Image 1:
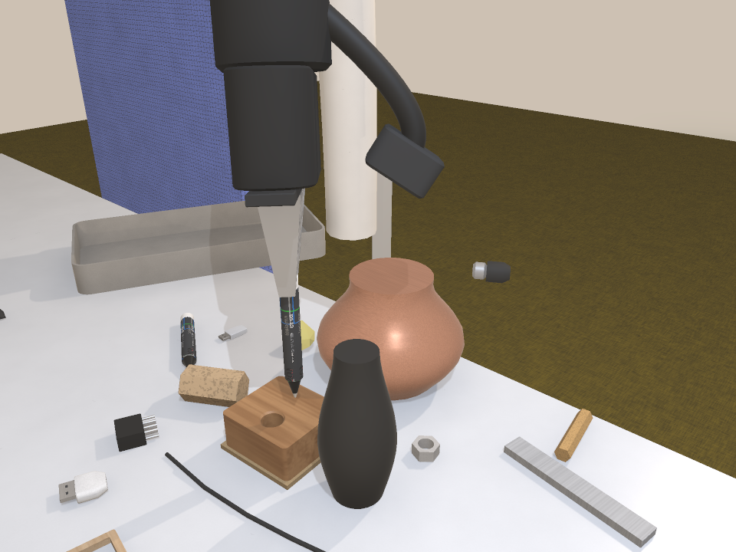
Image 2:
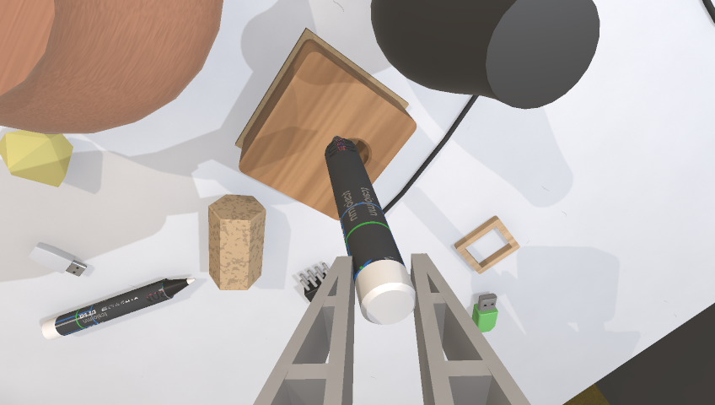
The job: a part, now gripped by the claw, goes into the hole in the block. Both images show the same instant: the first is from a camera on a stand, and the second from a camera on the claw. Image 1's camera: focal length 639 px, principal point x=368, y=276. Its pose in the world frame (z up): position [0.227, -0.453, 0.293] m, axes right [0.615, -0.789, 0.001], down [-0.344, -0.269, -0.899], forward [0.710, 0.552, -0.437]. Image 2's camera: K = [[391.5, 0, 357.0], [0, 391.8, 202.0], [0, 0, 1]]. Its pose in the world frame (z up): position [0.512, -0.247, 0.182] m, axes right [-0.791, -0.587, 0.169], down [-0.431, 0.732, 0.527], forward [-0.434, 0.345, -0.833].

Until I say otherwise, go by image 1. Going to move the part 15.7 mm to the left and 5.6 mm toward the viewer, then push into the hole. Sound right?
Yes. It's already straight, so go ahead.
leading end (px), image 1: x=295, y=397
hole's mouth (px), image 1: x=272, y=418
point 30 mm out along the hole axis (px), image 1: x=268, y=380
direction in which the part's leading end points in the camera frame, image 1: [0.00, 0.90, 0.44]
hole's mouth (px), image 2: x=352, y=156
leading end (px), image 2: x=335, y=136
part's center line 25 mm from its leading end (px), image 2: x=345, y=165
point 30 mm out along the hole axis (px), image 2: x=365, y=191
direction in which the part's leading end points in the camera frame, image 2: [-0.17, -0.53, 0.83]
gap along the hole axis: 11.2 mm
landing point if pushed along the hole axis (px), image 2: x=332, y=125
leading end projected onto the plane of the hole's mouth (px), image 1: x=296, y=411

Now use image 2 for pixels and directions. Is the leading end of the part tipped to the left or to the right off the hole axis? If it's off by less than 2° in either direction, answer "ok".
ok
